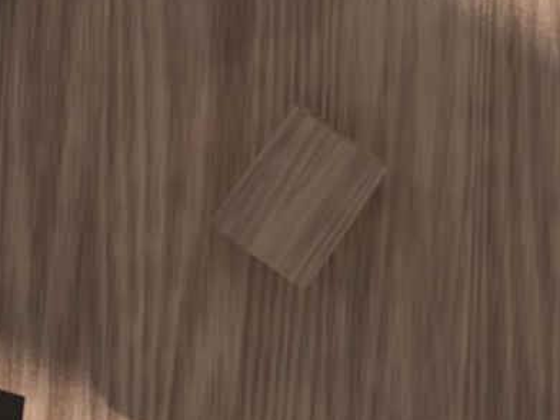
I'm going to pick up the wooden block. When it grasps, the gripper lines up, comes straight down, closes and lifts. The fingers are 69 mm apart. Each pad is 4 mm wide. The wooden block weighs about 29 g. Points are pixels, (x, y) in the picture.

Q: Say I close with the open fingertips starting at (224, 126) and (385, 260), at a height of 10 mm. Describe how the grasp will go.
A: It's held firmly, and lifts cleanly.
